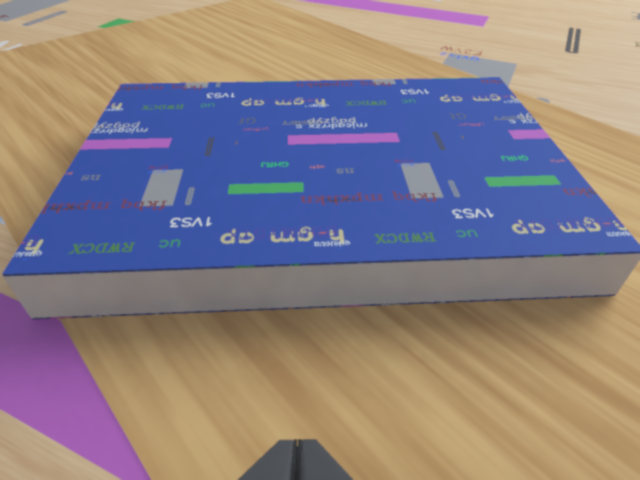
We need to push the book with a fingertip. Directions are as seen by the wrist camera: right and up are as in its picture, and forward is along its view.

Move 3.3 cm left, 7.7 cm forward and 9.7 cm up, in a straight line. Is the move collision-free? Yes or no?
No

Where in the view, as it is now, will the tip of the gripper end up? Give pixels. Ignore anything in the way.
(225, 135)

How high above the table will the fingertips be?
2.4 cm
